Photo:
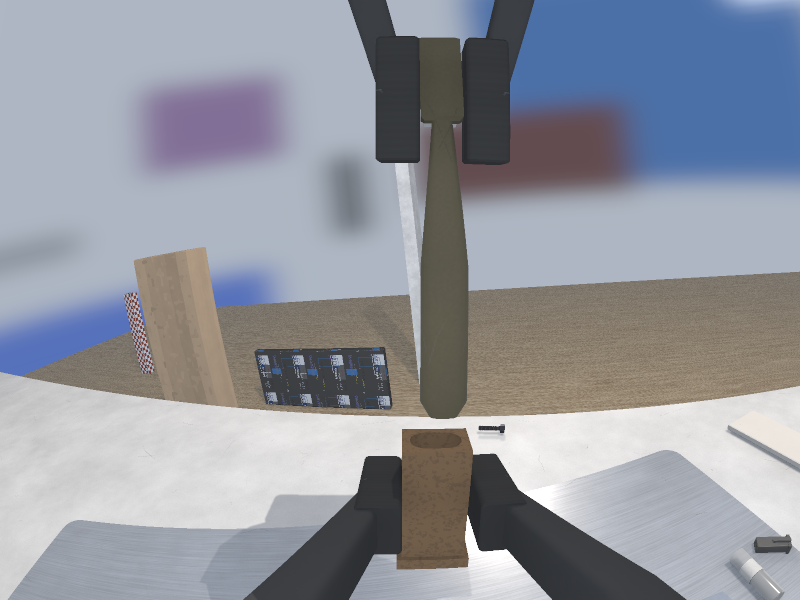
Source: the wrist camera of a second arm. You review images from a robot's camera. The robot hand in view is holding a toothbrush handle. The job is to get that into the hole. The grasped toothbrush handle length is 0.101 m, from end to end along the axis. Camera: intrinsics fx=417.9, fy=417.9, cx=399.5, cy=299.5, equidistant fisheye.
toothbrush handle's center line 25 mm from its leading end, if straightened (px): (446, 319)
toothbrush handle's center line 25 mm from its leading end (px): (444, 317)
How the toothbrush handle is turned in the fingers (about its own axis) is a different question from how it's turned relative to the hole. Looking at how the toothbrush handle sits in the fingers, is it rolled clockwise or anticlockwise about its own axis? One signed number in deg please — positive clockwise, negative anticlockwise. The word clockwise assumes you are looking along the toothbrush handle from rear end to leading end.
0
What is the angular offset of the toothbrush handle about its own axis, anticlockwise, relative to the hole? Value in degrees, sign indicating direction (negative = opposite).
-2
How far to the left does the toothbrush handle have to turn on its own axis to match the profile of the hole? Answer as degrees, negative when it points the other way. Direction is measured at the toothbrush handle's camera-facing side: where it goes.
-2
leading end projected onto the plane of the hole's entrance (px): (442, 438)
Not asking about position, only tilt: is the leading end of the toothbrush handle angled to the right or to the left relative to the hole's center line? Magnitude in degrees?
1 degree right
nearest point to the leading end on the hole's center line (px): (436, 417)
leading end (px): (443, 416)
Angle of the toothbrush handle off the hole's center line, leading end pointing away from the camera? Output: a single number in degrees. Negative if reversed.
-8
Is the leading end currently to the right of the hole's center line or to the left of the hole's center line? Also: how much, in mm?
2 mm right
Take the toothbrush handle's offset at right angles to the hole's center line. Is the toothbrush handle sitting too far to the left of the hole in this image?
No
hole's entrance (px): (435, 440)
